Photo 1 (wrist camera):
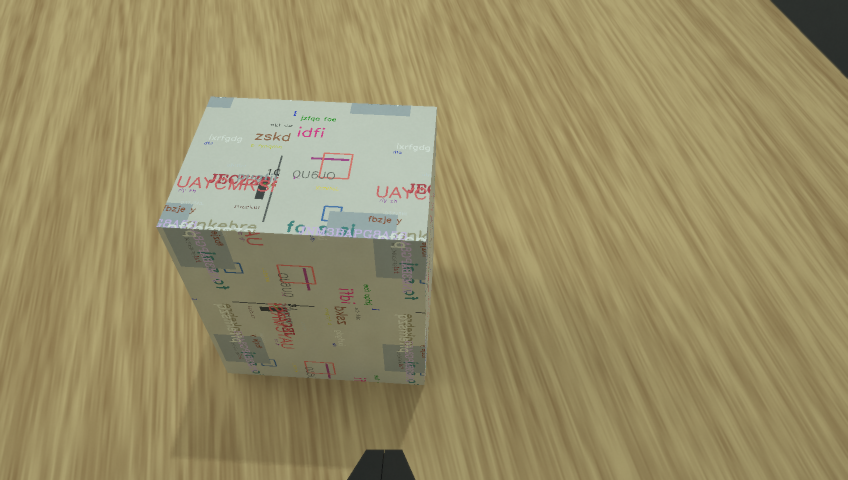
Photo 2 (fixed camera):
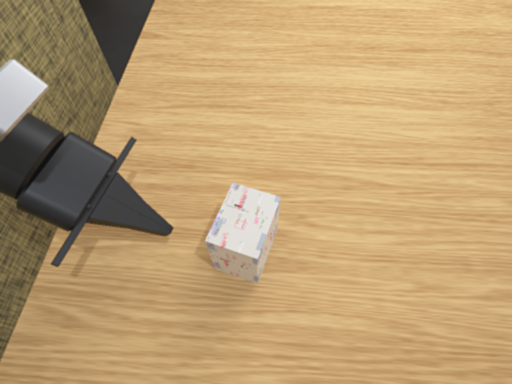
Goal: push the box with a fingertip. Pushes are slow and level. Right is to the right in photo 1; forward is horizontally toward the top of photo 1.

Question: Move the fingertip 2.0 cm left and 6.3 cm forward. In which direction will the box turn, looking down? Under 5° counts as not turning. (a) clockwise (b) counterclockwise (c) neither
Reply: c

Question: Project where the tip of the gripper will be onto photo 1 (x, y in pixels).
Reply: (324, 254)

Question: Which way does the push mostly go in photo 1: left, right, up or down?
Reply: up

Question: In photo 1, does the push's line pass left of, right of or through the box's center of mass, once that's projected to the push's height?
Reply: Through it

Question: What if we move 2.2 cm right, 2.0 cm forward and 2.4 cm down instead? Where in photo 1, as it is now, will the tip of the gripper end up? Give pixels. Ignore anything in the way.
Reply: (472, 431)

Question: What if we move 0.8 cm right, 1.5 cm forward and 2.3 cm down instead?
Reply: (418, 446)

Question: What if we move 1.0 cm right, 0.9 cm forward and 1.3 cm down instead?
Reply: (427, 455)

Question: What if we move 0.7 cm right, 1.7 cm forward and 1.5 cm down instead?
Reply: (417, 431)

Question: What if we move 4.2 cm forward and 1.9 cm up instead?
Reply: (388, 275)

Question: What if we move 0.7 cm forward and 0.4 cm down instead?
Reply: (386, 449)
